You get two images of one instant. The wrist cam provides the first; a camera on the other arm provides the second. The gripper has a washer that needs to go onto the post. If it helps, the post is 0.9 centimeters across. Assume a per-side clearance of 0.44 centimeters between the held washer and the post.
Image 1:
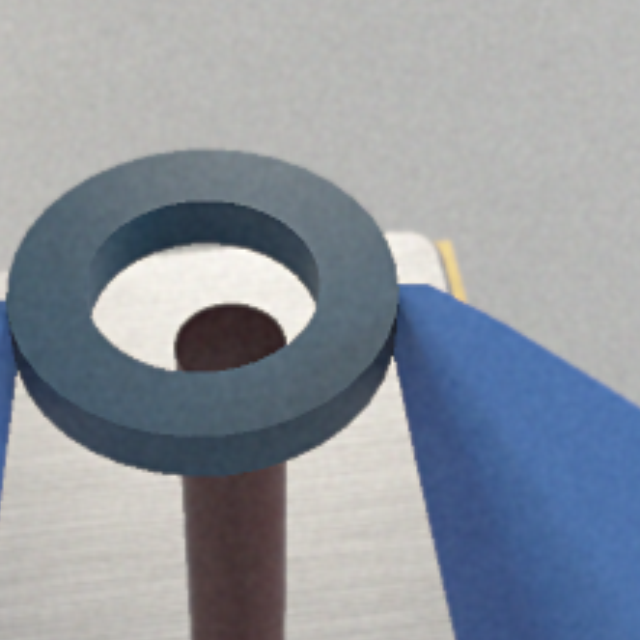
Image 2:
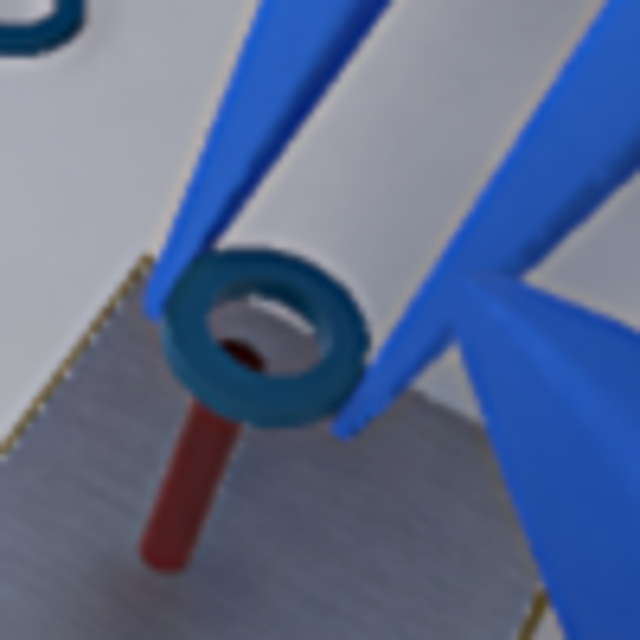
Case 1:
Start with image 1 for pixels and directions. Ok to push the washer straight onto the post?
Yes. It's lined up and straight, so guide it straight on.
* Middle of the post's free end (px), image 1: x=230, y=344
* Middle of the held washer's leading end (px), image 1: x=204, y=326
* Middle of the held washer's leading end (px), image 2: x=260, y=346
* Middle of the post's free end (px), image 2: x=235, y=364
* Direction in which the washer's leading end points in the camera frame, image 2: [-0.19, 0.64, 0.74]
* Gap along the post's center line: 4 mm
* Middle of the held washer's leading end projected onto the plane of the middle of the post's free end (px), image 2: x=253, y=364
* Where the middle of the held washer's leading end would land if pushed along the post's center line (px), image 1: x=205, y=361
